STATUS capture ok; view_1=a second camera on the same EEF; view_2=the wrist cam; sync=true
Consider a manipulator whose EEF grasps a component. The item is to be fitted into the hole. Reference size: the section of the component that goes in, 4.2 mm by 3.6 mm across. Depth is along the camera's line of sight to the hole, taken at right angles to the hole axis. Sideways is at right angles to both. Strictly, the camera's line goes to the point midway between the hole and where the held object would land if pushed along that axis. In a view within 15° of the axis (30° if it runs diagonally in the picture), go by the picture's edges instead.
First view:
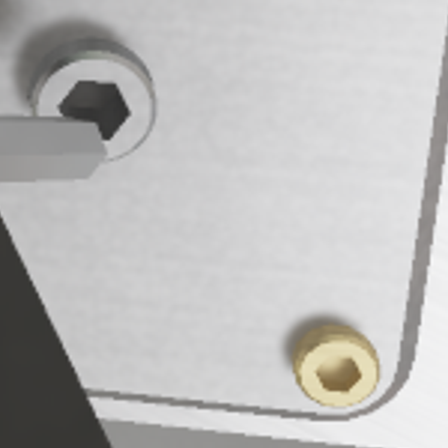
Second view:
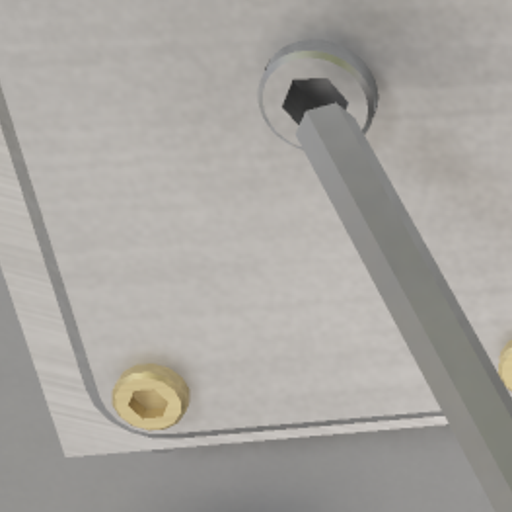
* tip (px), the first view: (77, 148)
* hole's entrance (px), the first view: (94, 110)
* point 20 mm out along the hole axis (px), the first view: (121, 250)
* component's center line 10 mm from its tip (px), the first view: (26, 148)
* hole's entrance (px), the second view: (315, 105)
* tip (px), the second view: (323, 123)
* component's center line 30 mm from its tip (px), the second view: (492, 432)
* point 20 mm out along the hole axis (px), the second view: (266, 227)
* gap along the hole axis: 5.0 mm
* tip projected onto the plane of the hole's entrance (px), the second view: (334, 96)
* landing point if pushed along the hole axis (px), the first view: (71, 116)
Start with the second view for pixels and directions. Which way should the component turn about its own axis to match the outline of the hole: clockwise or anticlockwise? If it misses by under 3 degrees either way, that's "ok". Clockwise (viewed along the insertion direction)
ok
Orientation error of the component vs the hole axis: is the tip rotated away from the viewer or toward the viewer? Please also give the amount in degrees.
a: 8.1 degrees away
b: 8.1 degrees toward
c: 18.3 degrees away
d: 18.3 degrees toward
b
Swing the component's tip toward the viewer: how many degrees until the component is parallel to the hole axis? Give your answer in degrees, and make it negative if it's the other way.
-8.1
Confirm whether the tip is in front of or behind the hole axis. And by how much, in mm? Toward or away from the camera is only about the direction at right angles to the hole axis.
in front, 1.2 mm
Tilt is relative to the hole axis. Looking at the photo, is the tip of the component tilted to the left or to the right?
To the left.
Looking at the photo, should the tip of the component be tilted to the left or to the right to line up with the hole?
To the right.
